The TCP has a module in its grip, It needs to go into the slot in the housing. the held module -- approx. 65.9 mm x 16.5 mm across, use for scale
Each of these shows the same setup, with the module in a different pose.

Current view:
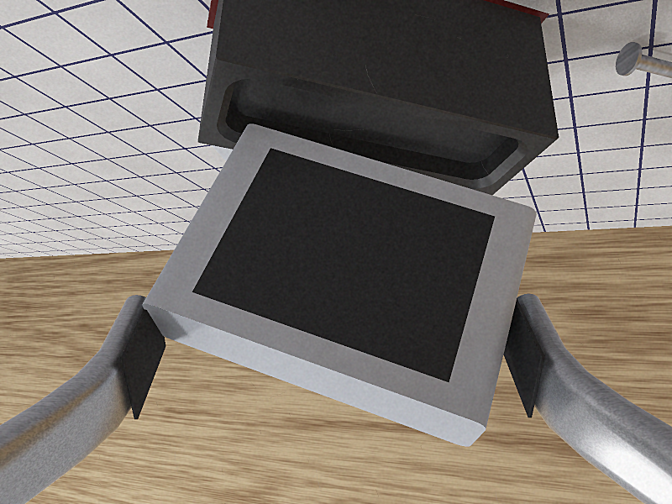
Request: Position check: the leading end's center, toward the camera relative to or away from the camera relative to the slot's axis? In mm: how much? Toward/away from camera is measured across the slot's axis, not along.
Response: 3.3 mm toward
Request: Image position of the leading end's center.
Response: (383, 186)
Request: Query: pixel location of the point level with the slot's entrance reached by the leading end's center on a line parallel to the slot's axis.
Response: (382, 132)

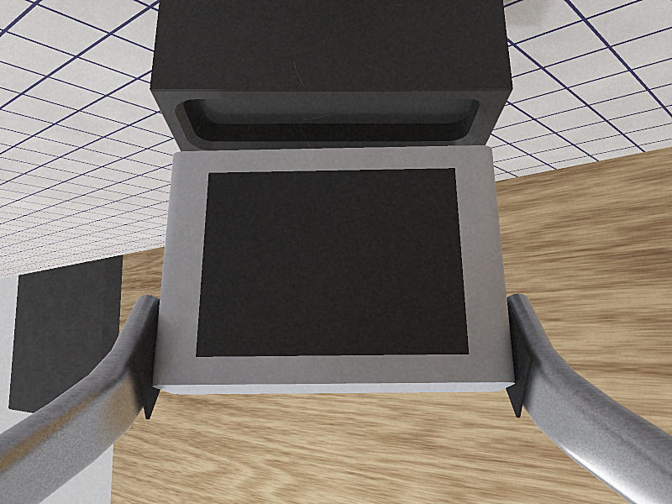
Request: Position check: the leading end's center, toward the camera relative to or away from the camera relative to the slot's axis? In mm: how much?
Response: 13.6 mm toward
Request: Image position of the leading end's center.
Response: (332, 166)
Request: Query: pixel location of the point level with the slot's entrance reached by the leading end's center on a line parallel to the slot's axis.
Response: (332, 95)

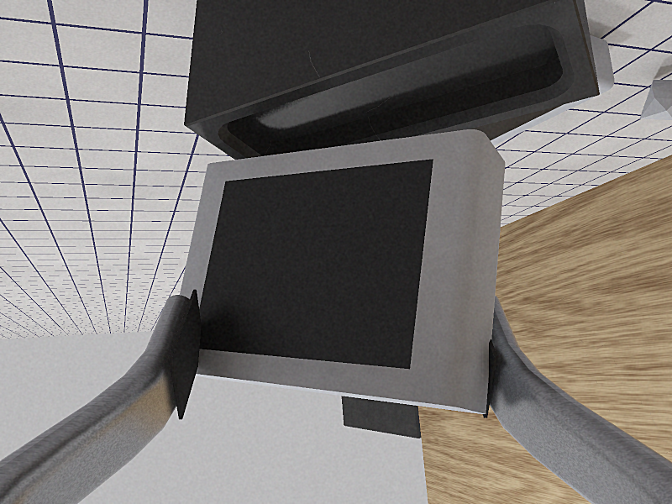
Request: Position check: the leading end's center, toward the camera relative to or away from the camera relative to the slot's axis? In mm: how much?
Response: 5.2 mm away
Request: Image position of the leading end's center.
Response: (342, 165)
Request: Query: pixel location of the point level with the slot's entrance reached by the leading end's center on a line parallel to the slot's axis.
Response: (342, 126)

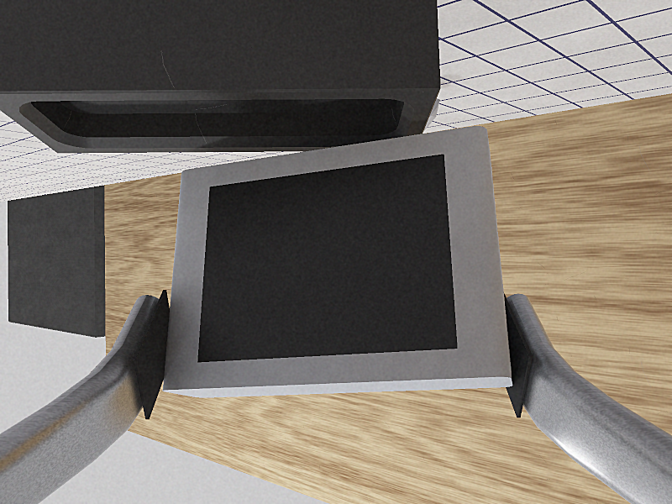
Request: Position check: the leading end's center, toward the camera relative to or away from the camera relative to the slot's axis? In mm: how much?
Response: 9.1 mm away
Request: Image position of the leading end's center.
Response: (332, 166)
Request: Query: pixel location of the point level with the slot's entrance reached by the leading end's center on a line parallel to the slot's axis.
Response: (332, 144)

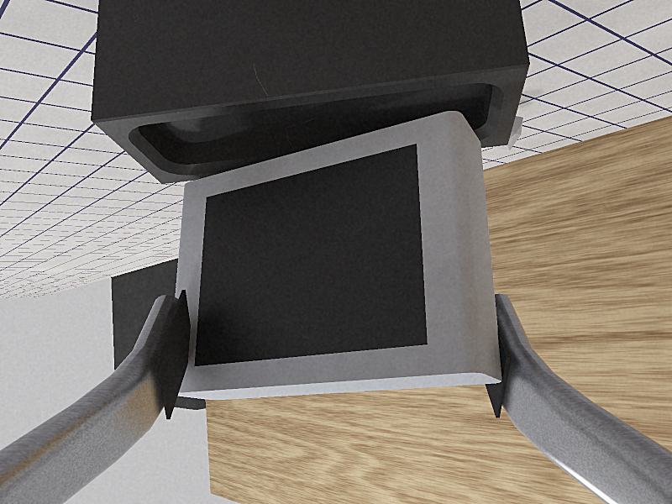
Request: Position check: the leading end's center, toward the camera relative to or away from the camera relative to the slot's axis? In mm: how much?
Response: 7.9 mm away
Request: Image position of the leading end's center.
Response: (322, 166)
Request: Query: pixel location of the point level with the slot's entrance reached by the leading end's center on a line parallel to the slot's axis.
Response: (321, 151)

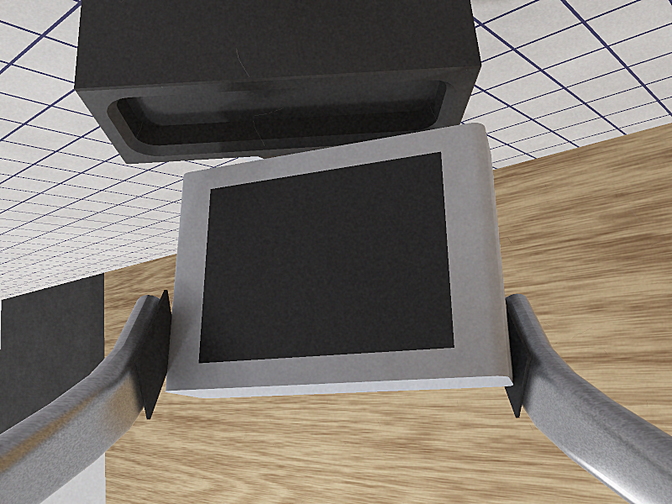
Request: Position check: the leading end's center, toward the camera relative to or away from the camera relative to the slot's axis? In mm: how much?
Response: 0.3 mm toward
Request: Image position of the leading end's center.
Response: (332, 166)
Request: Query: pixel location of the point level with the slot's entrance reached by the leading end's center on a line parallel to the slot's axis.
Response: (328, 118)

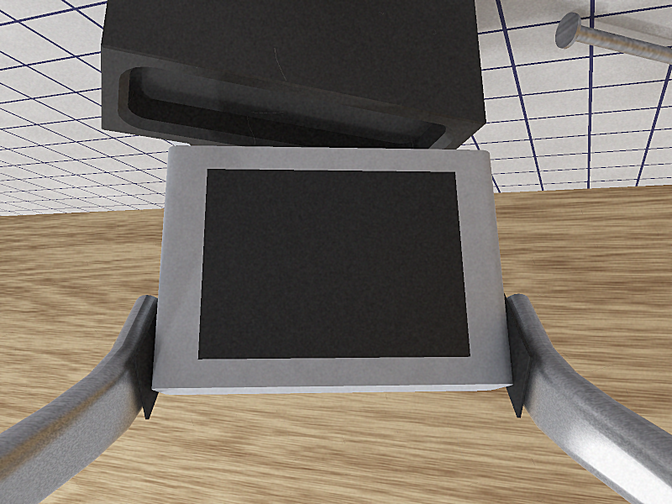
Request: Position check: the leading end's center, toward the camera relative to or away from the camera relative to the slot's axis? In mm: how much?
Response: 3.2 mm toward
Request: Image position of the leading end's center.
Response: (330, 165)
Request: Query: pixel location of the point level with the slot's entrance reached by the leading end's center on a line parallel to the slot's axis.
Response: (330, 120)

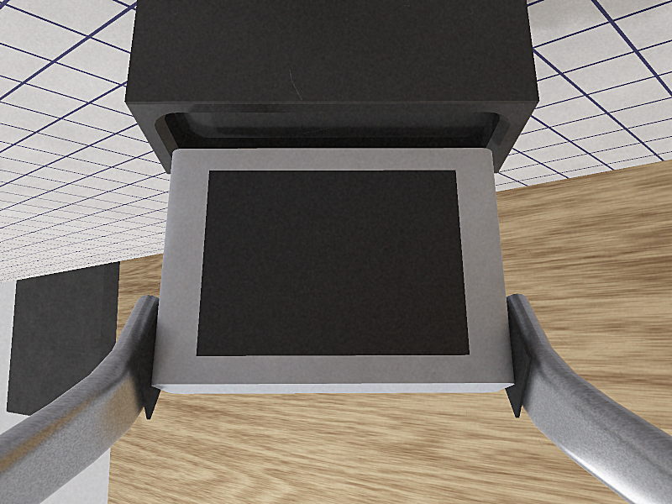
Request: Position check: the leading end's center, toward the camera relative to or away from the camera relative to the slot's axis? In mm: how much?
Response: 0.0 mm
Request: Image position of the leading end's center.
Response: (332, 166)
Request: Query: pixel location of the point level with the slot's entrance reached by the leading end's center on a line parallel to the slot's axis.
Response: (332, 142)
